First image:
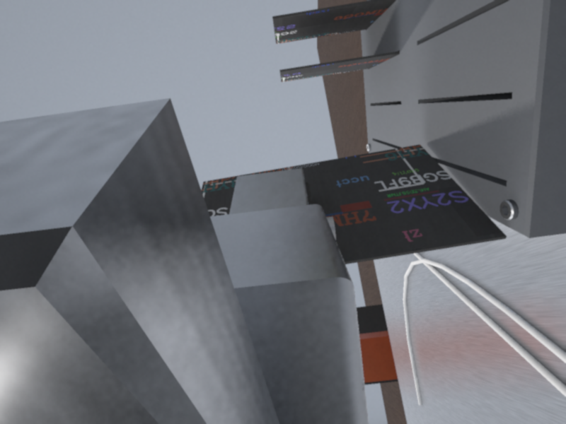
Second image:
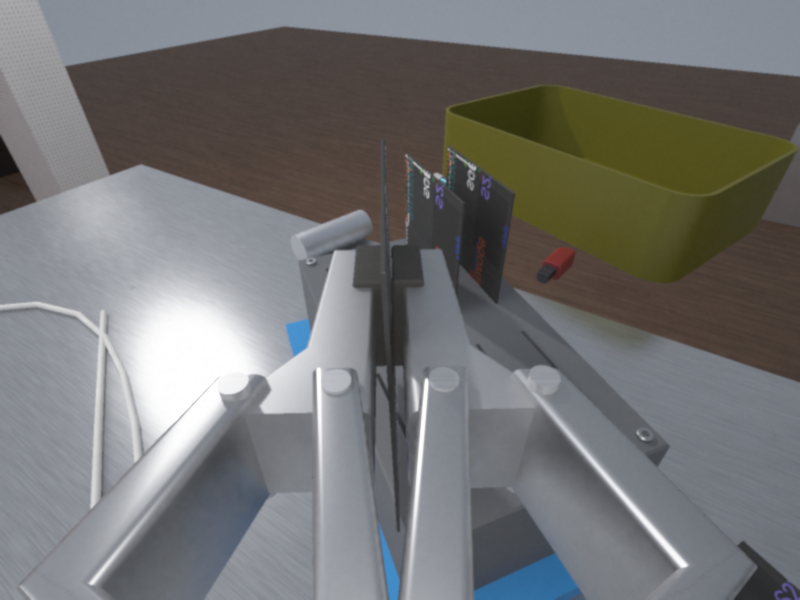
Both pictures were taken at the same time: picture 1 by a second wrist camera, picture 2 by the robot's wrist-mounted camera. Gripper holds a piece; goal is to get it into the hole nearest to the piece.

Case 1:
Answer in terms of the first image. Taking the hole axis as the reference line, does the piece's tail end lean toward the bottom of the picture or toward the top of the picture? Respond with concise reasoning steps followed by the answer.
Tip at (454, 181)
30 mm back along its center line: (361, 197)
If it were straight, that would be at (361, 194)
The difference has a component of 2.8 px toward the bottom of the picture
At about 3.08 px/mm, that's 2.8 / 3.08 = 0.9 mm
Its tail end leans asin(0.9 / 30) = 2° that way, so its tip points toward the top of the picture
Final answer: down

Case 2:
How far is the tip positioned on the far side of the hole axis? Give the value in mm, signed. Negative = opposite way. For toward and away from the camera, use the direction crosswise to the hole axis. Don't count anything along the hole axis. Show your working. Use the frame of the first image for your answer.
The first image: tip at (454, 181), hole at (452, 165)
The second image: tip at (396, 443), hole at (405, 431)
Let g be the gap along the axis, d the offset away from the first image's camera, and s the offset downward in the first image
s ≈ 5.3 mm
In the first image it looks -0.3 mm out along the axis: 0.9 g + 0.43 d - 0.01 s = -0.3
In the second image it looks -2.9 mm across the axis (right is positive): -0.6 d - 0.8 s = -2.9
Solving: g = 0.8 mm, d = -2.2 mm
Final answer: -2.2

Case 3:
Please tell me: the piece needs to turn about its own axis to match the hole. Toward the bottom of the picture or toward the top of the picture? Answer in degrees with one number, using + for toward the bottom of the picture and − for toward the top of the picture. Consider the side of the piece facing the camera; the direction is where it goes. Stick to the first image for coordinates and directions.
-20

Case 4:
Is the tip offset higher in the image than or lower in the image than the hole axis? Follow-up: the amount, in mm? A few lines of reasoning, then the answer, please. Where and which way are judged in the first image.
Tip at (454, 181), hole at (452, 165)
Gap along the axis ≈ 0.9 mm
Pushed straight in, it lands at (457, 181)
Its miss has a component of 16.4 px toward the bottom of the picture
Scale that way ≈ 3.09 px/mm
Offset = 16.4 / 3.09 = 5.3 mm
Final answer: 5.3 mm lower
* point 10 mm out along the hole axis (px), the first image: (421, 169)
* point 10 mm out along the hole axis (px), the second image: (405, 412)
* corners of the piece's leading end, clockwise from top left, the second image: (393, 380), (395, 380), (400, 527), (396, 527)
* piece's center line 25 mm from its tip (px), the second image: (393, 392)
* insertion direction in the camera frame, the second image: [0.01, 0.79, 0.62]
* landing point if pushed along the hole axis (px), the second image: (396, 445)
